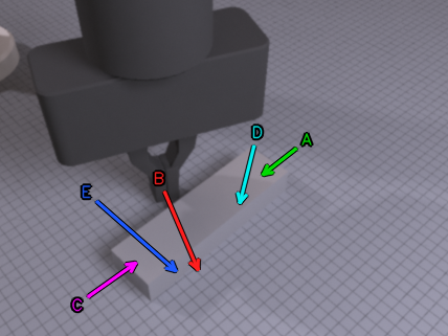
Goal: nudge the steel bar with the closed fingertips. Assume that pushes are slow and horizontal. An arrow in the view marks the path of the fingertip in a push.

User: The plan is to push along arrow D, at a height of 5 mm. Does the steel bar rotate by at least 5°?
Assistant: Yes
